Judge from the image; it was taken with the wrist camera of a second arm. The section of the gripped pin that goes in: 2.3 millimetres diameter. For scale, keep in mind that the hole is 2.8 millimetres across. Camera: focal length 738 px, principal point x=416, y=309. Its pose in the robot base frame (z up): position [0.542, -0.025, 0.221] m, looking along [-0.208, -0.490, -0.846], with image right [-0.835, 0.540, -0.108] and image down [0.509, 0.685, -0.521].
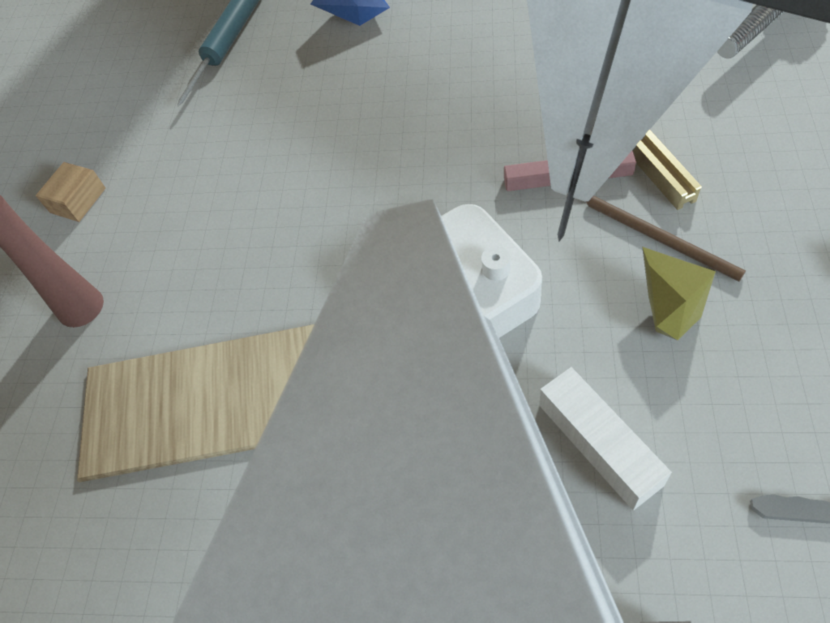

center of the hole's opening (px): x=495, y=257
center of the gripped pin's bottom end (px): x=558, y=241
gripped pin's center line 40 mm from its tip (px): x=583, y=147
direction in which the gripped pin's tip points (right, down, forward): [-0.02, 0.58, 0.81]
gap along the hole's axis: 1.0 mm
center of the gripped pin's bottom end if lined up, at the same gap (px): x=495, y=255
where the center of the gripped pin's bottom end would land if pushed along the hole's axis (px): x=558, y=243
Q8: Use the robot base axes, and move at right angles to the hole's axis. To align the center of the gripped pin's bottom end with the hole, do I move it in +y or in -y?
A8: -y
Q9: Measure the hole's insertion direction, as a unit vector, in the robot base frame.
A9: [0.00, 0.00, -1.00]
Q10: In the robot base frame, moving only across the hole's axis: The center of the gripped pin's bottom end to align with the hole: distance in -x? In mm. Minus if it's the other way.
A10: -19.5
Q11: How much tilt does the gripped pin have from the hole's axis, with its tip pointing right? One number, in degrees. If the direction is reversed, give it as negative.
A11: -7
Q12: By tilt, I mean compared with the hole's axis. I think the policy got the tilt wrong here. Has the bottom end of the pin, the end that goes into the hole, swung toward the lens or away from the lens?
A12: toward
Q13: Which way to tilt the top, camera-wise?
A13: Toward the camera.
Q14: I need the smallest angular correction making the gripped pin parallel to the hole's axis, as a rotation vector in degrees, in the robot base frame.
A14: [0, 8, 0]
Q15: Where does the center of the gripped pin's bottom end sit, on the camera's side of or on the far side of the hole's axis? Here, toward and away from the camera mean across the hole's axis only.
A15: far side
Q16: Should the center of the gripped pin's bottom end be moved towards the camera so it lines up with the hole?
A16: yes
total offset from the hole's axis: 21.0 mm
